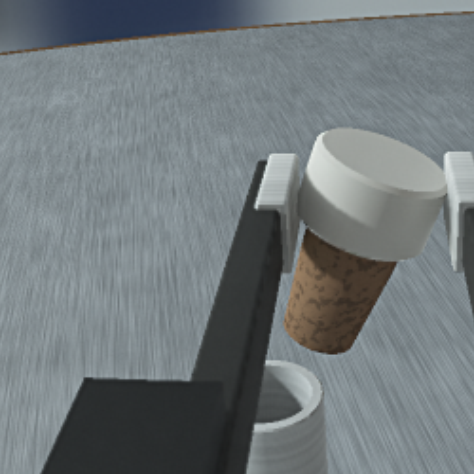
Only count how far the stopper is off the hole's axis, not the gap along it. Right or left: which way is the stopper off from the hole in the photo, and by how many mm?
Right, 13 mm
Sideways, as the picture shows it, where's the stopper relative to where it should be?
Too far right
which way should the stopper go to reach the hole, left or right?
left
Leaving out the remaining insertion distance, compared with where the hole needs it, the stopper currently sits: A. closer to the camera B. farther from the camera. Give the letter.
B
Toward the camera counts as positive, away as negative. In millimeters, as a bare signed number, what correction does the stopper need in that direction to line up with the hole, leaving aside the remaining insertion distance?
12
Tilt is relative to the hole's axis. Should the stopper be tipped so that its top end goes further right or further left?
left
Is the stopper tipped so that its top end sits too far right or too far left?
right
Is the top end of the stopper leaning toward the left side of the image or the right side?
Right side
